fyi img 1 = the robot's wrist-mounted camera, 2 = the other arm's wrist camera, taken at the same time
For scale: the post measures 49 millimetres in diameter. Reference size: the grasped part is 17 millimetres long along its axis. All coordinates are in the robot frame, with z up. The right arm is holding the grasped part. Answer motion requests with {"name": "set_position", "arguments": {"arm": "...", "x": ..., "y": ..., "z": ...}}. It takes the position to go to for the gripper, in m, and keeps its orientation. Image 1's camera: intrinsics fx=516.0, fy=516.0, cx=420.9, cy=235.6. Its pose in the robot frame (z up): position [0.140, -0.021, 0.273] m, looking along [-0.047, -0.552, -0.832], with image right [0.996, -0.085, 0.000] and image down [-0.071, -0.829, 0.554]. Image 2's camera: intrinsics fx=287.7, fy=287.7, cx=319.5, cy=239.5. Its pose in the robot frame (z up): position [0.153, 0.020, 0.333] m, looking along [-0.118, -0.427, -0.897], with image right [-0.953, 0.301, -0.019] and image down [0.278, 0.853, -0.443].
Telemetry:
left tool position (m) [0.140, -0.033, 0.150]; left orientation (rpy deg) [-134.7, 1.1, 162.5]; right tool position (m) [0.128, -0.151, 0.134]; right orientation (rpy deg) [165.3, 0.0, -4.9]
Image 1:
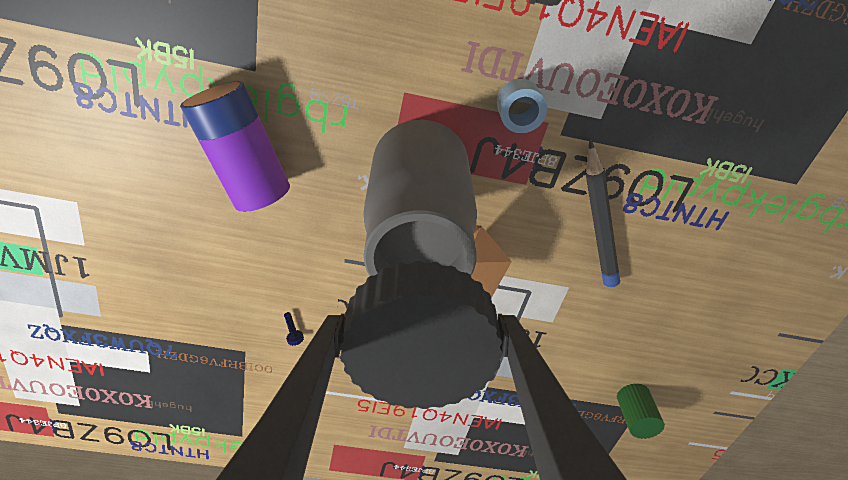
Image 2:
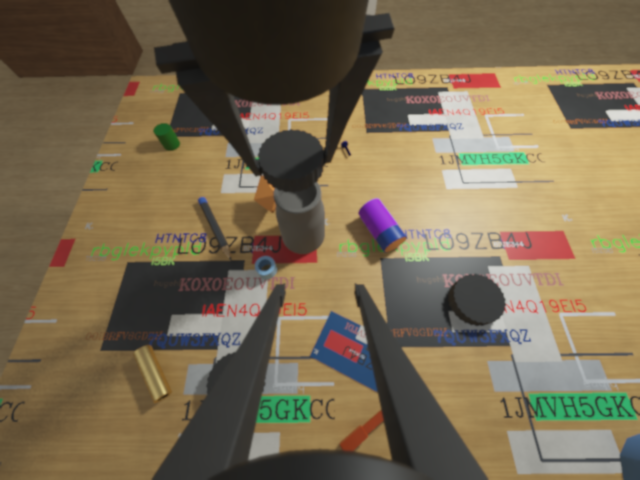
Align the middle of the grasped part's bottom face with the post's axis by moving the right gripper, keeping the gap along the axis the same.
{"name": "set_position", "arguments": {"arm": "right", "x": 0.128, "y": -0.151, "z": 0.134}}

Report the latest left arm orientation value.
[-134.7, 1.1, 162.5]

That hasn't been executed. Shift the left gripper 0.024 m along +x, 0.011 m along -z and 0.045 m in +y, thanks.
{"name": "set_position", "arguments": {"arm": "left", "x": 0.164, "y": 0.012, "z": 0.139}}
